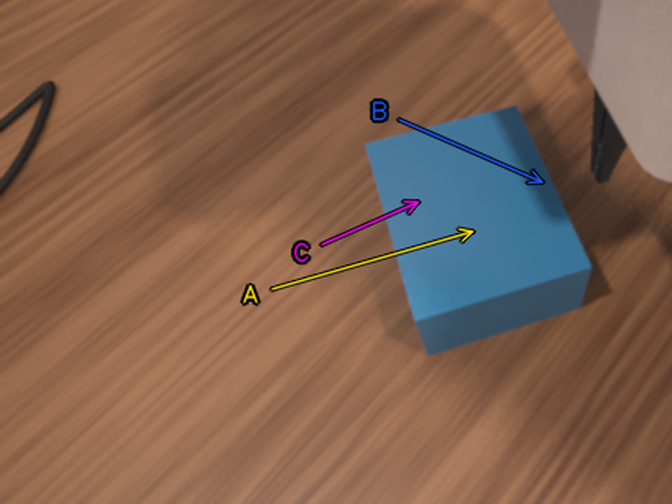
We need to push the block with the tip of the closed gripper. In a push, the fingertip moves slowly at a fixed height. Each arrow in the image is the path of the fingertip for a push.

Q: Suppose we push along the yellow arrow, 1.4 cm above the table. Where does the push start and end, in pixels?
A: From (271, 289) to (472, 231)

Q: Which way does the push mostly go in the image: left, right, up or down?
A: right

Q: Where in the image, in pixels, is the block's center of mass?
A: (473, 227)

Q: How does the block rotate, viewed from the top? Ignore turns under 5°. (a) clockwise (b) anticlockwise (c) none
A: c
